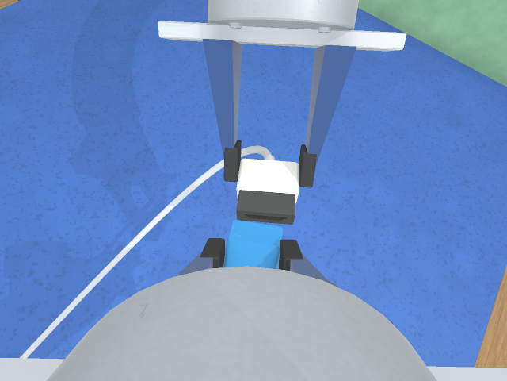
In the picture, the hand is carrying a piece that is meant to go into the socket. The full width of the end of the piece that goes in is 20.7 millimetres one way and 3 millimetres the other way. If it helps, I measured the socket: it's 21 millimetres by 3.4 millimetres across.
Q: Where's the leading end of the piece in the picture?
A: (257, 225)
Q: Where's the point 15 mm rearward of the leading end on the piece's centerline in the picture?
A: (251, 258)
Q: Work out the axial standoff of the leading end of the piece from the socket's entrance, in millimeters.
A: 12.6 mm
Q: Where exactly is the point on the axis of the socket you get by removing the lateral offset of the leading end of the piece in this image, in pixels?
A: (263, 241)
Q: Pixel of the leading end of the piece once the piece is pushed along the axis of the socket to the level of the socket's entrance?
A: (260, 199)
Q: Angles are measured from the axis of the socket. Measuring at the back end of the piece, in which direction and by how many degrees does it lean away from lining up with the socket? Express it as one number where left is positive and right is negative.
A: +5°
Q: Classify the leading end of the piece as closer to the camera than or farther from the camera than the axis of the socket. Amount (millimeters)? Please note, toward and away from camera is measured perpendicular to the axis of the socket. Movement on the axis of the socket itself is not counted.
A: Closer, 15.0 mm
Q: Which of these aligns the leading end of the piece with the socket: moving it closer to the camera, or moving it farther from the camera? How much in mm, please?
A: Farther, 15.0 mm
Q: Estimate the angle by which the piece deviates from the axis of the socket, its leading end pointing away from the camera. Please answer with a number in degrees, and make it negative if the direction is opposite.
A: 4
